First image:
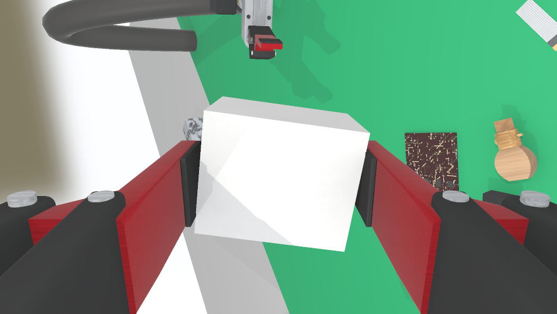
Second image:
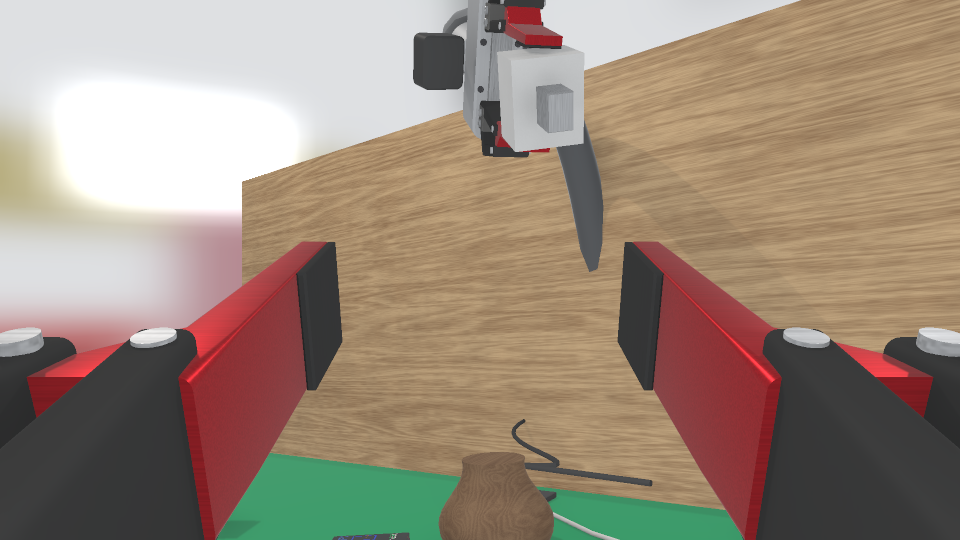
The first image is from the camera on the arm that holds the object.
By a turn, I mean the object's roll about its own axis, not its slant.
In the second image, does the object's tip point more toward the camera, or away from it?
Toward

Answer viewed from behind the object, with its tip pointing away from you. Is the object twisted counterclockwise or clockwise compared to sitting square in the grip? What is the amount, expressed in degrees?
Clockwise, 8°

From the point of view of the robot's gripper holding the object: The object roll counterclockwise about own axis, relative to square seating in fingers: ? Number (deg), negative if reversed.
-8

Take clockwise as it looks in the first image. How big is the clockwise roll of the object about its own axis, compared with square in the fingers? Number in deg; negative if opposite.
8
